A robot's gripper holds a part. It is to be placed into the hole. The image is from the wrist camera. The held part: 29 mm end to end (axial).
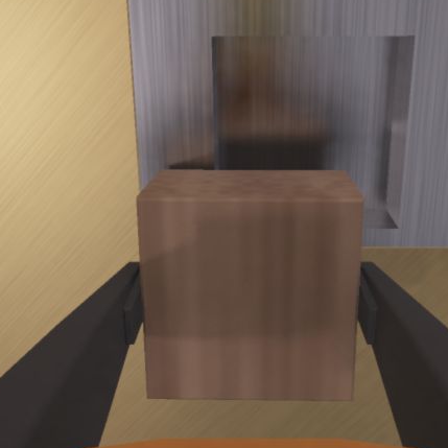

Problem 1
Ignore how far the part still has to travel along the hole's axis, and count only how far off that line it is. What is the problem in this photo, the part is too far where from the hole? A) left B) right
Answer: A
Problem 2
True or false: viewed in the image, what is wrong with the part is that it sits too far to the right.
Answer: False
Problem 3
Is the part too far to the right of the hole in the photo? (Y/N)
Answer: N
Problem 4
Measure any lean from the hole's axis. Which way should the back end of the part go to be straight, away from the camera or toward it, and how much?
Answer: Away from the camera, 4 degrees.
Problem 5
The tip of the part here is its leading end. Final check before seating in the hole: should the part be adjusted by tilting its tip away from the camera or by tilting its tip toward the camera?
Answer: It should be adjusted by tilting its tip 4° toward the camera.
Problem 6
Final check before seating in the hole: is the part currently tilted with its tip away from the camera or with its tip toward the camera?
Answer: It is tilted with its tip 4° away from the camera.
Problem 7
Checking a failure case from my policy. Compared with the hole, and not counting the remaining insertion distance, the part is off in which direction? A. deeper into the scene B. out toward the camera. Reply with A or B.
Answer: A
